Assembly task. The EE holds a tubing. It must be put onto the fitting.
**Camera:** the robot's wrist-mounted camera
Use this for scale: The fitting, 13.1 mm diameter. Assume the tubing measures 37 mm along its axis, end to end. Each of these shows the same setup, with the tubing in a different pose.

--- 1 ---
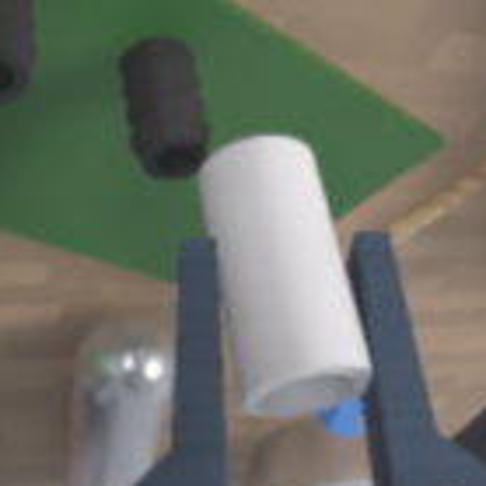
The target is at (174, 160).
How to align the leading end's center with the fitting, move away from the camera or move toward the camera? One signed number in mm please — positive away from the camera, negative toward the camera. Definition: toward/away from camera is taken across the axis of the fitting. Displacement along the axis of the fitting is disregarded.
-4.8
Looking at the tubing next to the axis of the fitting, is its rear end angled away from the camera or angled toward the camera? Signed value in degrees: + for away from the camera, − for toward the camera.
4
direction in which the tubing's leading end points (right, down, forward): [-0.20, -0.84, 0.50]

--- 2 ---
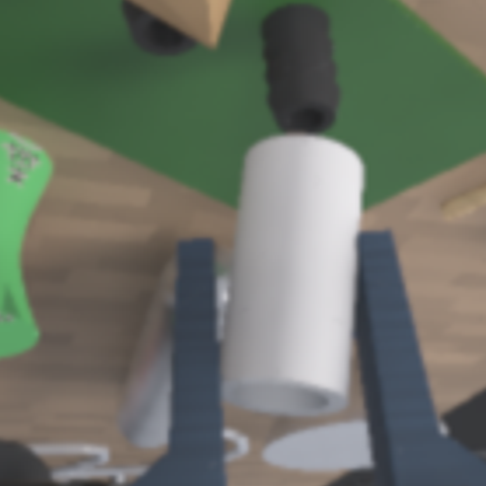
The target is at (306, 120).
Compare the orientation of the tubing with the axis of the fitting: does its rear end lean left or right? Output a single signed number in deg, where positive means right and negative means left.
-11
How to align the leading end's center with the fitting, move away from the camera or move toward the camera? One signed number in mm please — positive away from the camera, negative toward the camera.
5.1
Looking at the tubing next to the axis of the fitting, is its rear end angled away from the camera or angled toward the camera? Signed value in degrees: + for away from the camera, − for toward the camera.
1
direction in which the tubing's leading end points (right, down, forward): [0.10, -0.89, 0.45]

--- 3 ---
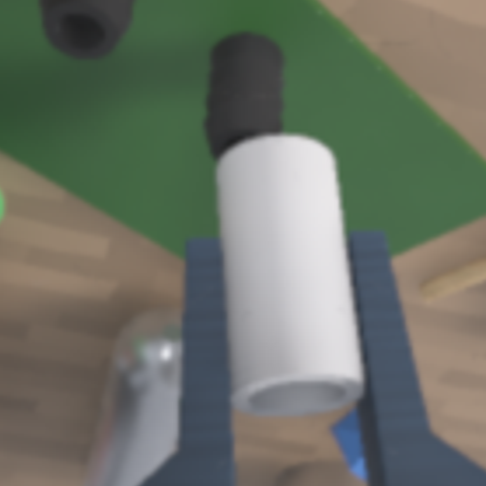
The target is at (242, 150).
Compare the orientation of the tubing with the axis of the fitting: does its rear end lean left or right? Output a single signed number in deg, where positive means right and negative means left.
6
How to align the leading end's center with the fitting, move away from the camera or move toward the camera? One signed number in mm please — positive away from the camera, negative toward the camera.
-1.9
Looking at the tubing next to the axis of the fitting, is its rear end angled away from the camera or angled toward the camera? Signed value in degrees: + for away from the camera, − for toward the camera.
8
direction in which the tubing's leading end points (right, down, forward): [-0.08, -0.87, 0.49]

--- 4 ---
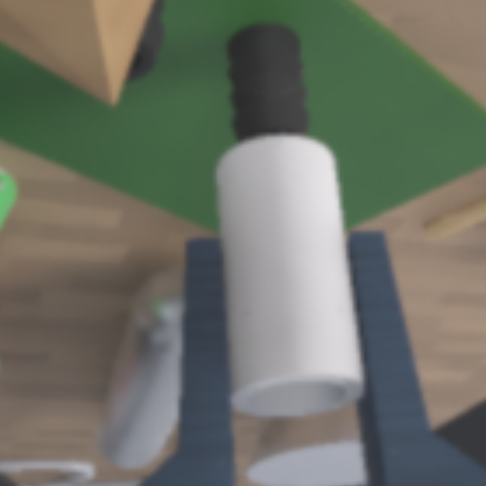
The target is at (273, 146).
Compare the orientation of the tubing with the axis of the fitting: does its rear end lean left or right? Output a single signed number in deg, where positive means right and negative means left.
0
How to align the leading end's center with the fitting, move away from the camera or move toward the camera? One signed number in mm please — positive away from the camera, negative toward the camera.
0.0
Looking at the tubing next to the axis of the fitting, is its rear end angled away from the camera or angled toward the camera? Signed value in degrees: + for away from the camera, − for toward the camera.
0
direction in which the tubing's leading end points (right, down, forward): [-0.08, -0.87, 0.49]

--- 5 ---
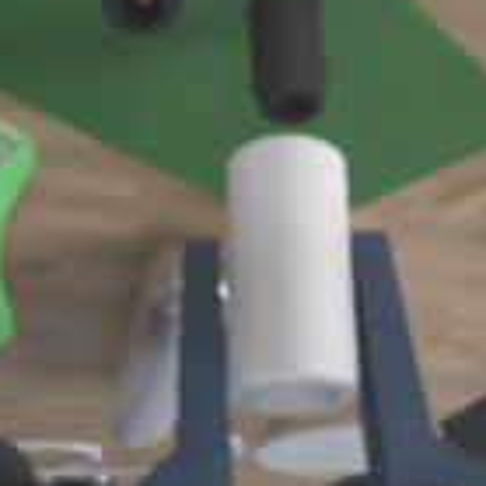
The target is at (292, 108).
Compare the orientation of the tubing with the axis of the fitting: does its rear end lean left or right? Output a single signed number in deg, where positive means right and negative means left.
-2
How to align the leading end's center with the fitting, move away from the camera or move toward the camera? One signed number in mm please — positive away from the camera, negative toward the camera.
-2.2
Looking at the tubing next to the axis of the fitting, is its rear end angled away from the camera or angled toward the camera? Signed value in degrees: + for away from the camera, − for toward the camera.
0
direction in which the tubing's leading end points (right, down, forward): [-0.01, -0.87, 0.50]
